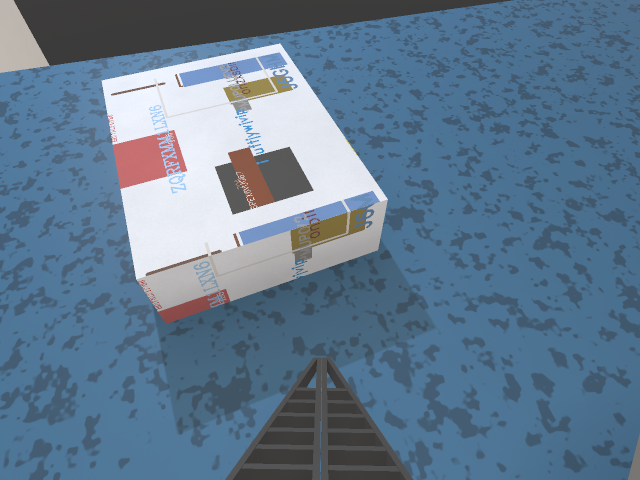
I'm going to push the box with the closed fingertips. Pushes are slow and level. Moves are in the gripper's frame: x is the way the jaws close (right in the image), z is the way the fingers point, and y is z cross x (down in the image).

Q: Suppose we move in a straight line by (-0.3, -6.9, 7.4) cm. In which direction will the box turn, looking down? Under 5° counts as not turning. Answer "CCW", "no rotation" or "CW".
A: CCW
